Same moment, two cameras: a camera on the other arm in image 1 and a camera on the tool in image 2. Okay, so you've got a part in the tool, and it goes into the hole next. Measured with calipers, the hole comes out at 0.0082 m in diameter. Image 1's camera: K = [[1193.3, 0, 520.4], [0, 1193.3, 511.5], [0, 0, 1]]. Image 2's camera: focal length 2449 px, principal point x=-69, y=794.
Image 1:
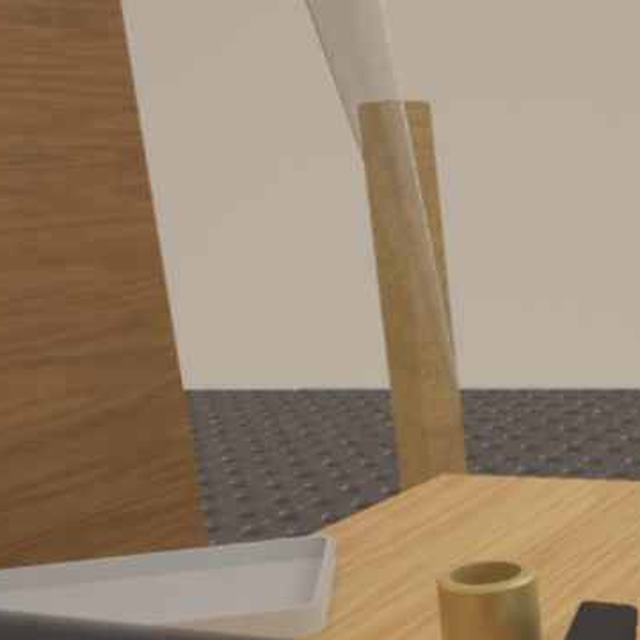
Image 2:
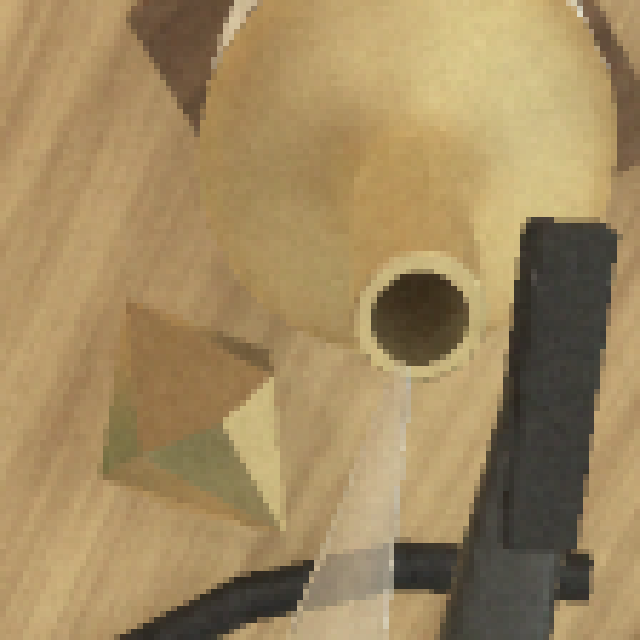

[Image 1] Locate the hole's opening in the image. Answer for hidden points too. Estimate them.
x=486, y=572
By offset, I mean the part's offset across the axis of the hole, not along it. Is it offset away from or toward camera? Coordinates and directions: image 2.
Toward
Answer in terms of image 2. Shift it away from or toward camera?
Away
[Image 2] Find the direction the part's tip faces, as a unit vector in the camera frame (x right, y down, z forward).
[0.26, -0.63, 0.73]
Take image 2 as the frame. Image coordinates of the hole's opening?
x=419, y=318
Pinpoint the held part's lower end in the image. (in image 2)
x=402, y=371
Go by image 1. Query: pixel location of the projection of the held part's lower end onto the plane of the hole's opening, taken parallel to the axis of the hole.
x=471, y=569
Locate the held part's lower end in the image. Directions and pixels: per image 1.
x=452, y=389
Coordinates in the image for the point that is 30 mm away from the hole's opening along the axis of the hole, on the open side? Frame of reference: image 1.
x=459, y=303
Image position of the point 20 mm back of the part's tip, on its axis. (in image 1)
x=402, y=210
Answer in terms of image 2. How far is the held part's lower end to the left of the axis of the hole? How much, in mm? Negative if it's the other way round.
1.7
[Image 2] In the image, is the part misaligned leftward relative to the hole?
Yes
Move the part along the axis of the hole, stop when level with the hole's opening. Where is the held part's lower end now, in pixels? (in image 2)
x=397, y=298
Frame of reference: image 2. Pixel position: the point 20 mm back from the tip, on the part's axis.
x=368, y=512
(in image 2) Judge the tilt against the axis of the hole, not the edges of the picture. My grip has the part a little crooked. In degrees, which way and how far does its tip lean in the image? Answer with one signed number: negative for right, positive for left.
-9°
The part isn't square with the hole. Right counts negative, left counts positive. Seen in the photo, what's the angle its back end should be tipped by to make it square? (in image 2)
-9°
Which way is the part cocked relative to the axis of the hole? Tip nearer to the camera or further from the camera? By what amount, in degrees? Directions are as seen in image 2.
12 deg nearer
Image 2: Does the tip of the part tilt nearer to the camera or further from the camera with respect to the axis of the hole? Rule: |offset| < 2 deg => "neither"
nearer
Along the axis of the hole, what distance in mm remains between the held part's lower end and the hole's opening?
20.7 mm
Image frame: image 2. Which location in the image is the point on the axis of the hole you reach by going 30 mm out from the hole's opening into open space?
x=429, y=432
